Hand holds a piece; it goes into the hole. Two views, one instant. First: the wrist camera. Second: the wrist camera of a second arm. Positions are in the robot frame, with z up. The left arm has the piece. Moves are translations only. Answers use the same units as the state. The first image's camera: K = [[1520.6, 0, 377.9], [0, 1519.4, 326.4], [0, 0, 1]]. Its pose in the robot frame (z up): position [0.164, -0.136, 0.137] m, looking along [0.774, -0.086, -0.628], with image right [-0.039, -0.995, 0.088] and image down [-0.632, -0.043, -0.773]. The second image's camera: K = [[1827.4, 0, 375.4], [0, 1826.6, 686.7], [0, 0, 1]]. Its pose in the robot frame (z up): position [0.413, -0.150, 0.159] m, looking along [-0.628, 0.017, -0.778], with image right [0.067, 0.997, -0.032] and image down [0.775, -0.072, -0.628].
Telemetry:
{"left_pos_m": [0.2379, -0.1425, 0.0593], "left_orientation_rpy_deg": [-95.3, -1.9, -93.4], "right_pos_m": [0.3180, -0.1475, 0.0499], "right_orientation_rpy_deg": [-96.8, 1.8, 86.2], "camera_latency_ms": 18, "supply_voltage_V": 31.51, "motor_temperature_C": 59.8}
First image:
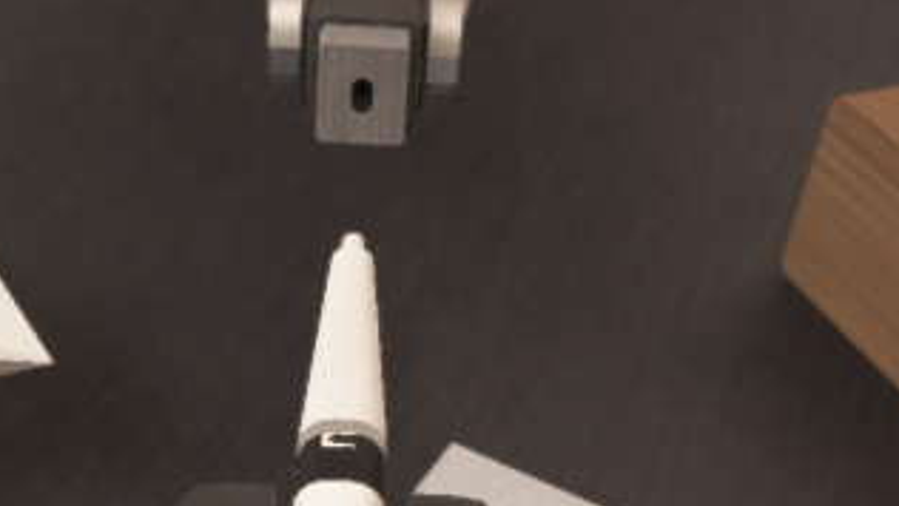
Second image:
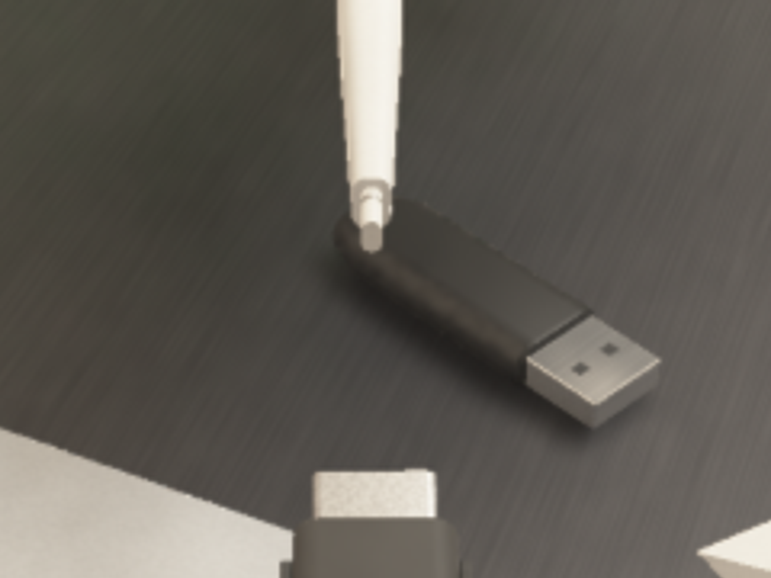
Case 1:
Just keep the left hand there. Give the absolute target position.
[0.2379, -0.1425, 0.0593]
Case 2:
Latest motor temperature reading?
59.8 C
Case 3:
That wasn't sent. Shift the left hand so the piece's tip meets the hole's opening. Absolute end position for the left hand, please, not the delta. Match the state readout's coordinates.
[0.2708, -0.1446, 0.0563]
